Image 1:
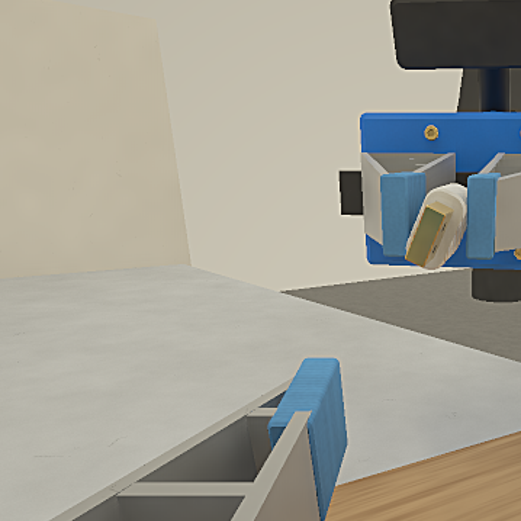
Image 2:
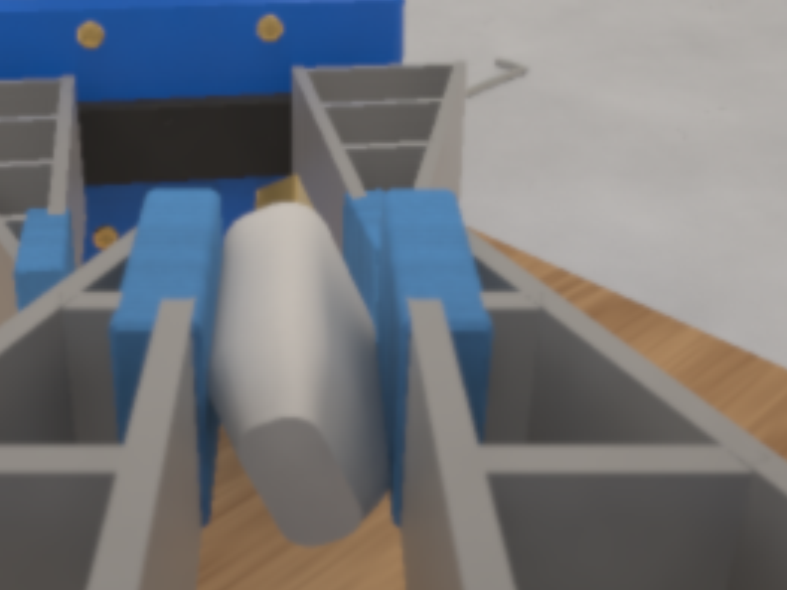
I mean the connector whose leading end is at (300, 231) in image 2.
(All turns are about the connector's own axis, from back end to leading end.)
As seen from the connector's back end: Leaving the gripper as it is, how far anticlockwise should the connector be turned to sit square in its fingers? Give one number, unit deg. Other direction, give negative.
-24
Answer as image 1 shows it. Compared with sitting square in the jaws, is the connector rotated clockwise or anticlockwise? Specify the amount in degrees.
Clockwise, 24 degrees
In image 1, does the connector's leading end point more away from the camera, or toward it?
Toward
